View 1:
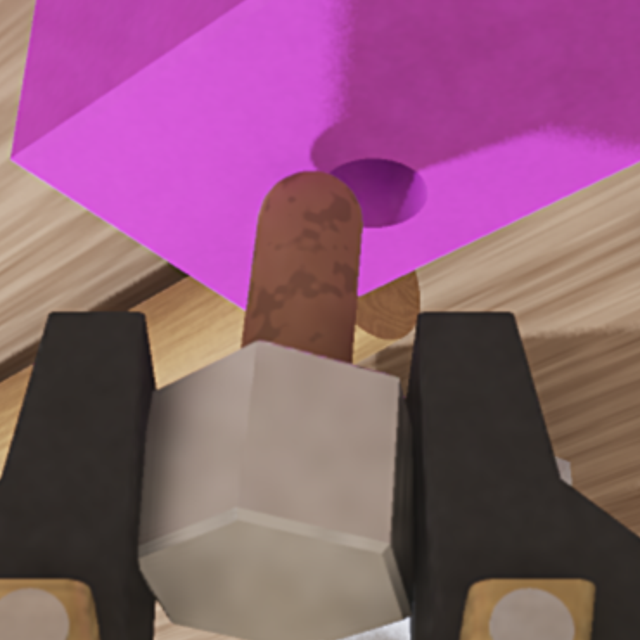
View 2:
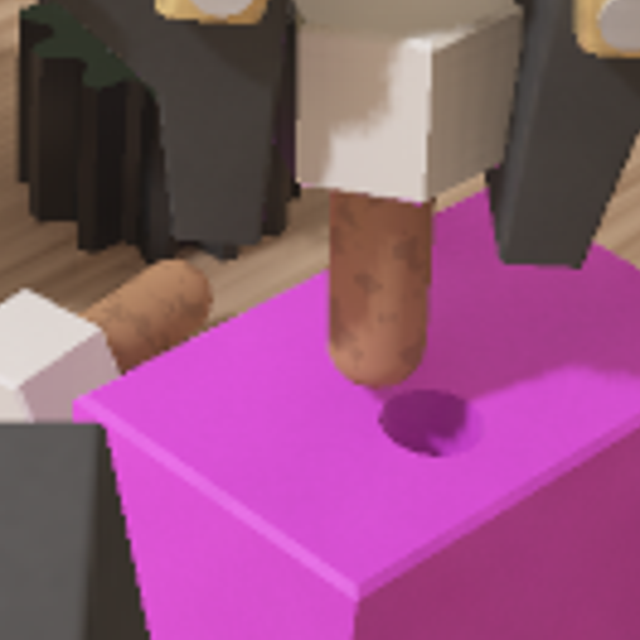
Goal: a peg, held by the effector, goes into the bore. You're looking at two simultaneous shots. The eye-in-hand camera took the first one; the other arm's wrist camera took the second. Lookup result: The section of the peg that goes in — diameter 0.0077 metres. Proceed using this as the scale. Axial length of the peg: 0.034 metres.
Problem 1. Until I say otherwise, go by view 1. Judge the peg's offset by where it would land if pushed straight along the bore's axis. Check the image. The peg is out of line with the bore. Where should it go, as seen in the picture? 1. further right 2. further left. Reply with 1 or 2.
1

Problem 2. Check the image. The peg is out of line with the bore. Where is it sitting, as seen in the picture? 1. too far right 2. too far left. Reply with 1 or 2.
2

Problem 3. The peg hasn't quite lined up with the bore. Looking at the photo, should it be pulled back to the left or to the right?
It should be pulled back to the right.

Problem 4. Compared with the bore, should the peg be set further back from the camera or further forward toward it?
Further back

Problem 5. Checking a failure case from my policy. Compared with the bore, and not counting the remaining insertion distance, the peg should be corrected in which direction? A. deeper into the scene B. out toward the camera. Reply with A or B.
A

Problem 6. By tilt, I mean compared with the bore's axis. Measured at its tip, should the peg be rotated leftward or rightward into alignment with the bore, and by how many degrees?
Leftward, 3°

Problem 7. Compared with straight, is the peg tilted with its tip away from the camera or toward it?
It's tilted with its tip away from the camera.

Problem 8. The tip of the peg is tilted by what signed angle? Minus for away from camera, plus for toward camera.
-3°

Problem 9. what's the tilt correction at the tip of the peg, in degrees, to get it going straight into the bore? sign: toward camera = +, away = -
+3°
